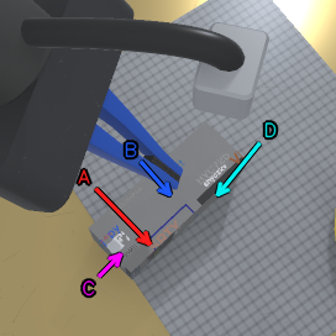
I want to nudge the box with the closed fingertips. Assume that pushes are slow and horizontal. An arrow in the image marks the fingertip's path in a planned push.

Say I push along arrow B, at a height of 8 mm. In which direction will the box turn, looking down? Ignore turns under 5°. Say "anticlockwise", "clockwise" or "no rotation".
clockwise
